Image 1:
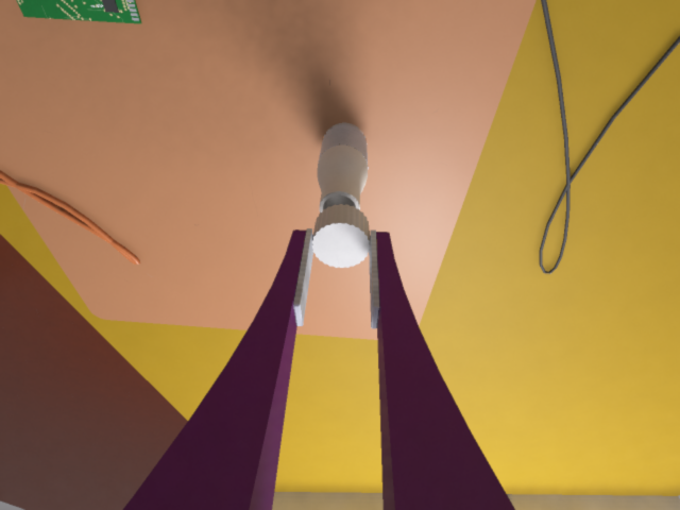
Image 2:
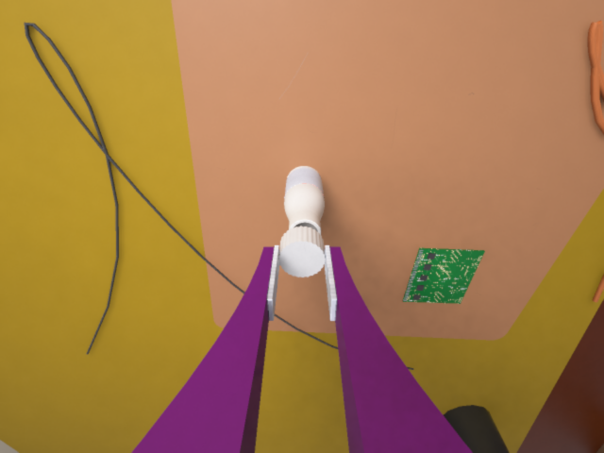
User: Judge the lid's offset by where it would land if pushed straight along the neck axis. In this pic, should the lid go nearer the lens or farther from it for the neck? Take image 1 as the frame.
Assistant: Nearer

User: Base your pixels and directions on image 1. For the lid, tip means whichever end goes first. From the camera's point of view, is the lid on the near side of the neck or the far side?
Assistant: The far side.

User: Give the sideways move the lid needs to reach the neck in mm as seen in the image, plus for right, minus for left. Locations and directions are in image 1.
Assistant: -1.8 mm

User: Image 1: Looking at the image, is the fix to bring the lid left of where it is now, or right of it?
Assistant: The fix is to bring it left.

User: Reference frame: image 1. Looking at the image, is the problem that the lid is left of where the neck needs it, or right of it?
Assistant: It's right of it.
